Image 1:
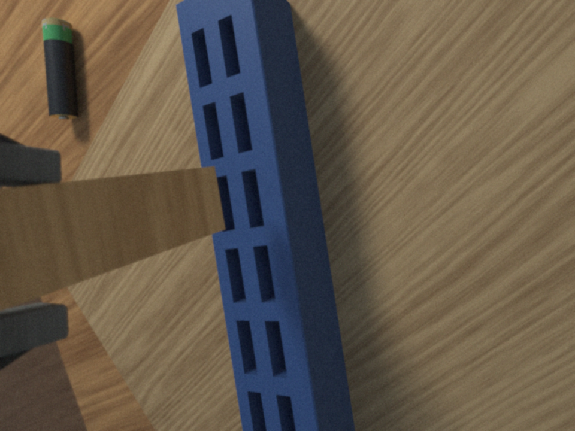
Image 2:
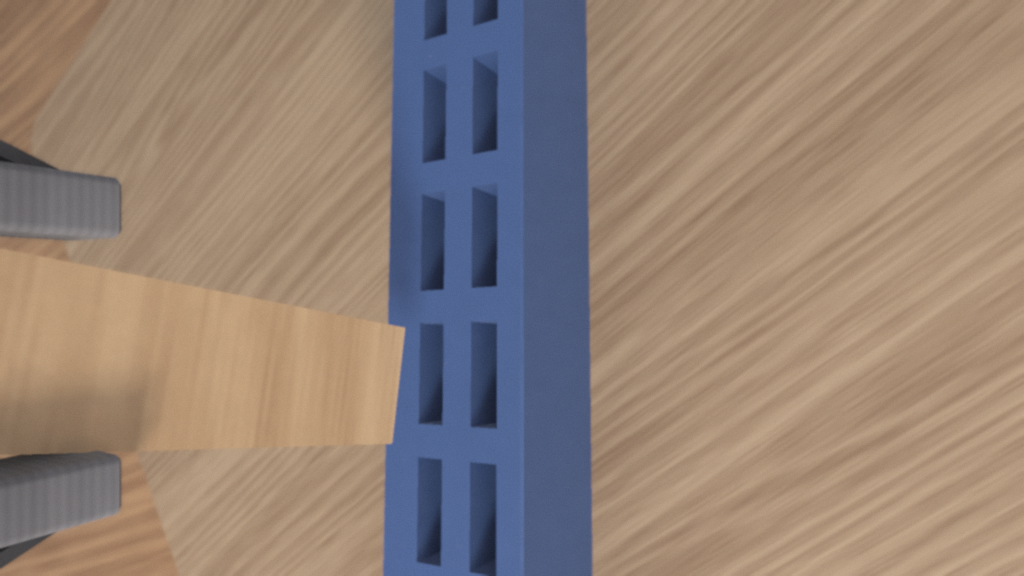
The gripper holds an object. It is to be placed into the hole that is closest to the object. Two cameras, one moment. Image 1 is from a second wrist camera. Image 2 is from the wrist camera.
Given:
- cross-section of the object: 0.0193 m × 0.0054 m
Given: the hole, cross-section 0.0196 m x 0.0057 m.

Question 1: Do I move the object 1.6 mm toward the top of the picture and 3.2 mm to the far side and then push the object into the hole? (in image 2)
No. Tilt the object's back end 5° toward the bottom of the picture, pivoting on its tip. Twist it 3° counterclockwise, as seen from its back end. Then make that move, and slide it straight in.
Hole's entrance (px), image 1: (252, 198)
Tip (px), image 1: (213, 198)
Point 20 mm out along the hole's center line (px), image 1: (215, 202)
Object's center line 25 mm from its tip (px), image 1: (151, 213)
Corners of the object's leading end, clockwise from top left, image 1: (200, 168), (215, 166), (225, 229), (211, 230)
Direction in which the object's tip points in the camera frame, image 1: [0.45, -0.17, 0.88]
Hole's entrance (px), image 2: (431, 373)
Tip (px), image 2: (387, 383)
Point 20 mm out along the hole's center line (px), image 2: (359, 375)
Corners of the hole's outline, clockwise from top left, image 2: (420, 323), (443, 322), (442, 425), (418, 423)
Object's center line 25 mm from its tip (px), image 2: (267, 373)
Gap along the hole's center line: 16.6 mm
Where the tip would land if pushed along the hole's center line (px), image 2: (444, 380)
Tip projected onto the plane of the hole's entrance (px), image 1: (244, 196)
